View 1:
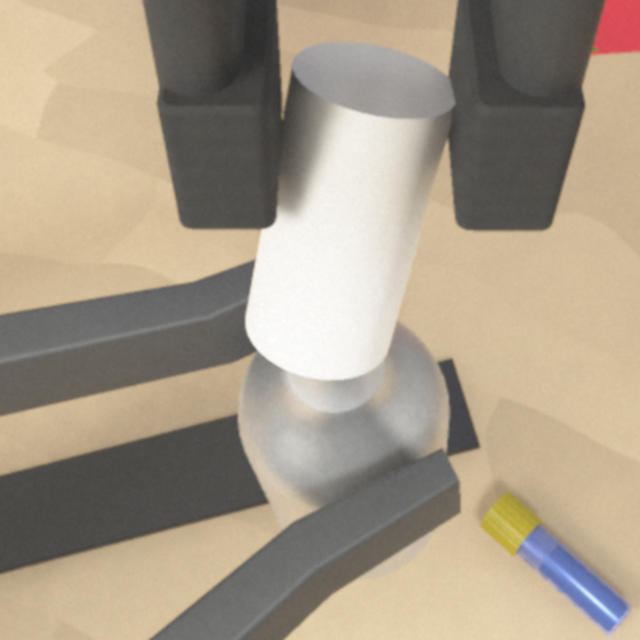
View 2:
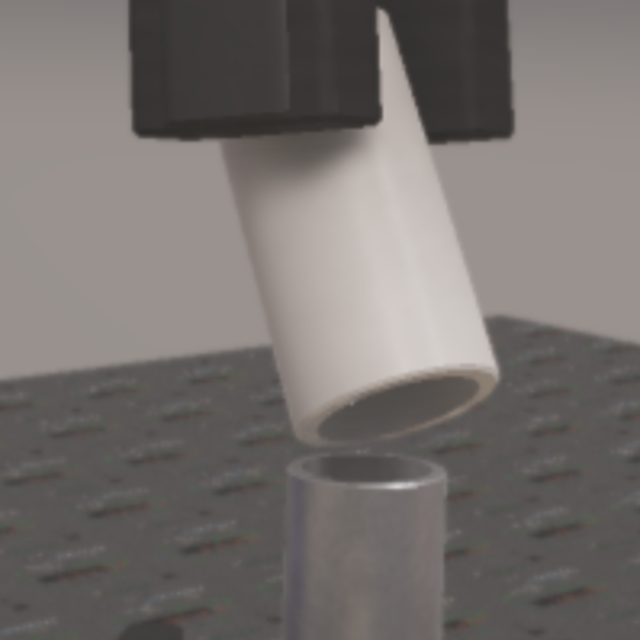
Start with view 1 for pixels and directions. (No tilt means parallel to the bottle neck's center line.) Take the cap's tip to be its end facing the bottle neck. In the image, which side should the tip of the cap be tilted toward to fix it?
Right
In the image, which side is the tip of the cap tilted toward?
Left
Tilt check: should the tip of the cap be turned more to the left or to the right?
right
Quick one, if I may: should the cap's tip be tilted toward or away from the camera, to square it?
Away
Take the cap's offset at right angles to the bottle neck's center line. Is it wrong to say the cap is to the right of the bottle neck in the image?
Yes
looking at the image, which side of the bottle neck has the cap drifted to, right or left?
left
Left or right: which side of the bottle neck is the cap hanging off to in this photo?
left
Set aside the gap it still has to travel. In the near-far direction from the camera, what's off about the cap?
It's too near the camera.
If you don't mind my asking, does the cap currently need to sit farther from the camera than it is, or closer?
farther
